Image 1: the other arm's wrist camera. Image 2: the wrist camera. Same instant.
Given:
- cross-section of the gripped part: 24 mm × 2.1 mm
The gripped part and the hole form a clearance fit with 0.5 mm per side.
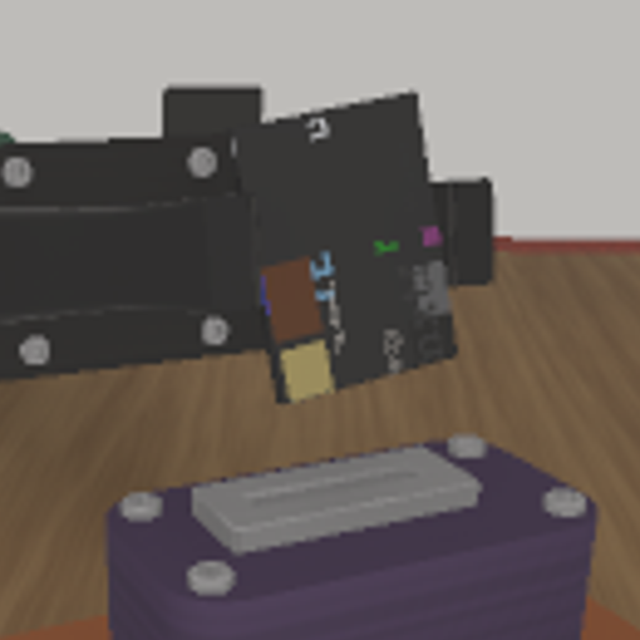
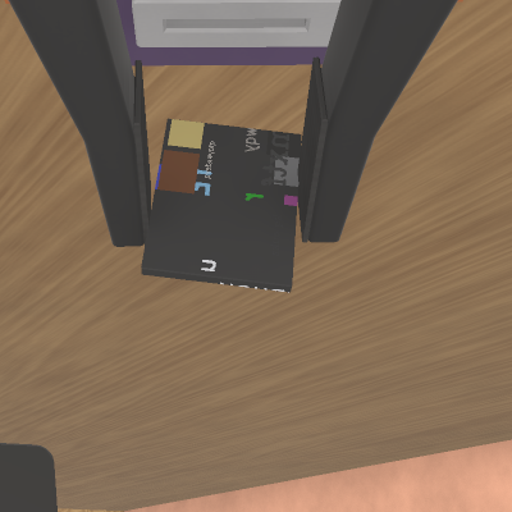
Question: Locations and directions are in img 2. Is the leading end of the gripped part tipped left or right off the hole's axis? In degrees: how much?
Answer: Right, 6°
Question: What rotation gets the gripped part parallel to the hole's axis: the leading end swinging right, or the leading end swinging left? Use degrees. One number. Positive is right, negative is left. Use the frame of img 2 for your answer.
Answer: -6
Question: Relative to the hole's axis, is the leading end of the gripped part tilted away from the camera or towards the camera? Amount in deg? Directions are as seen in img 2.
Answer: Away, 14°
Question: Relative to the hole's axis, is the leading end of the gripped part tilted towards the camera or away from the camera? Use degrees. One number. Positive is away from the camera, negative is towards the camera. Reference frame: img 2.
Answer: +14
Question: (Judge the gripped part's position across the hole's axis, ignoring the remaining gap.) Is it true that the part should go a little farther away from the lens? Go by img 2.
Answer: No
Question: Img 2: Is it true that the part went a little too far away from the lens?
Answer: Yes
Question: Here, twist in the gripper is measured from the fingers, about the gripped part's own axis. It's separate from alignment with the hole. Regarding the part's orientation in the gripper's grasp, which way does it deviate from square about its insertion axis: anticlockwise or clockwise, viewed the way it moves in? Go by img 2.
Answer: Clockwise
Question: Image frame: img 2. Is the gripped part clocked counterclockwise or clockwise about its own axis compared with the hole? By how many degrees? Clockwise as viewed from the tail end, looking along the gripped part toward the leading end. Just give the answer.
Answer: Clockwise, 2°
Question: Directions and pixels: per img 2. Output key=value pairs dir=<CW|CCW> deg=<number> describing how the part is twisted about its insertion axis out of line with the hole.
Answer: dir=CW deg=2
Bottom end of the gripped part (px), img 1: (369, 380)
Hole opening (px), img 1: (336, 483)
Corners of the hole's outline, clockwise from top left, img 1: (246, 495), (410, 464), (422, 472), (256, 504)
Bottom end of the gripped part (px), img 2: (234, 129)
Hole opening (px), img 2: (236, 25)
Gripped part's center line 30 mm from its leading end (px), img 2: (217, 270)
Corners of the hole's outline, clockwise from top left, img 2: (165, 21), (307, 20), (305, 30), (166, 31)
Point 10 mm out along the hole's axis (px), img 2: (237, 74)
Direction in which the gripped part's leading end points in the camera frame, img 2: [0.11, -0.81, 0.58]
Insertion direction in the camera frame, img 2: [-0.01, -0.93, 0.37]
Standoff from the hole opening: 16.8 mm
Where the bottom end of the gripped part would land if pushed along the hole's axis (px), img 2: (232, 49)
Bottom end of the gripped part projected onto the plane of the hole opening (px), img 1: (362, 506)
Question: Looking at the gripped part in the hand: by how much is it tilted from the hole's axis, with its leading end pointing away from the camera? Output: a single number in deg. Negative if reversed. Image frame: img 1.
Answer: -8
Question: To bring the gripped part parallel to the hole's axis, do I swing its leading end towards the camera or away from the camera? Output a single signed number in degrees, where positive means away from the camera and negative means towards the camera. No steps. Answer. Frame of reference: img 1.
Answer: +8
